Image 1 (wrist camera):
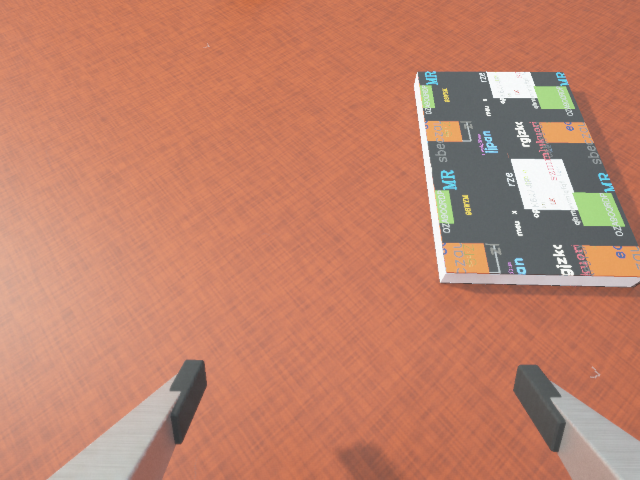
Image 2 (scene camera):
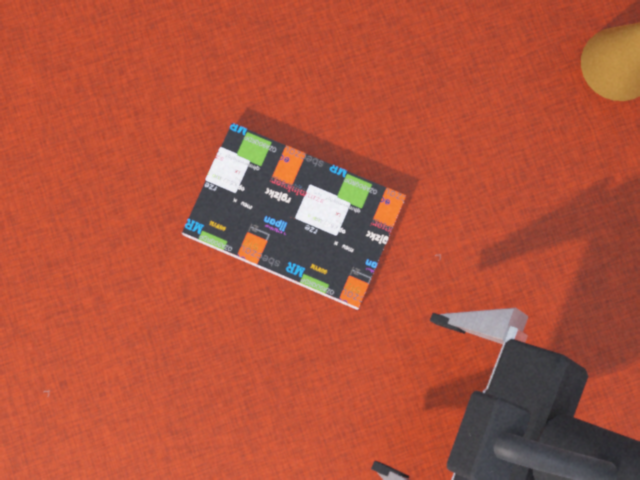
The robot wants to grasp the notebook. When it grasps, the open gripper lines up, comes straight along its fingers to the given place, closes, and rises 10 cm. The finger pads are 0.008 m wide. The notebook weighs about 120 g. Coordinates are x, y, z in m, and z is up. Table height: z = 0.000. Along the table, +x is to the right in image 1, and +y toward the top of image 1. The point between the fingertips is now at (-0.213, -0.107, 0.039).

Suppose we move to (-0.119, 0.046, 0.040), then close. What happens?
The fingers miss it, and close on air.

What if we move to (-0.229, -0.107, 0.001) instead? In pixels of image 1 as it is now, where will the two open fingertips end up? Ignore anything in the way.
(189, 393) and (435, 397)

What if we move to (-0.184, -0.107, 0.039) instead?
(293, 372) and (604, 377)

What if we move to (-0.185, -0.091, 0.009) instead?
(296, 350) and (542, 353)
